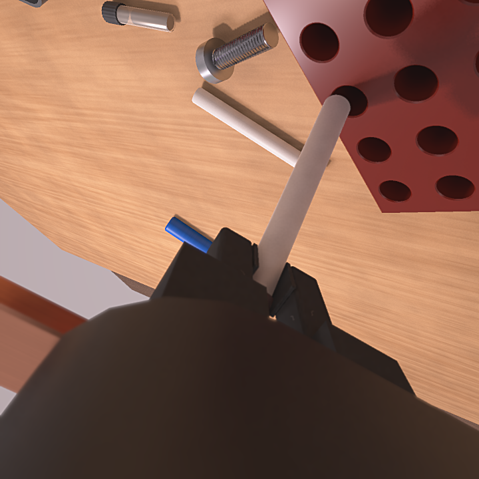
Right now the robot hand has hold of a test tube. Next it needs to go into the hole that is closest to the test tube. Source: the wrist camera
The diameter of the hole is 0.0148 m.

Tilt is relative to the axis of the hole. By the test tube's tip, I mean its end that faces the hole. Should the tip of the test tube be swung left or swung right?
It should be swung right.

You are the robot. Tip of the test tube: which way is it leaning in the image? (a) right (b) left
b

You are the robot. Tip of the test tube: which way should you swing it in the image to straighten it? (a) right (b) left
a

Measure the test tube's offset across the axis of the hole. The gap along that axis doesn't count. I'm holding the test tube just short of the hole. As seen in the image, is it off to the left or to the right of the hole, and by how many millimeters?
To the left, 3.4 mm

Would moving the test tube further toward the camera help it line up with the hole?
Yes
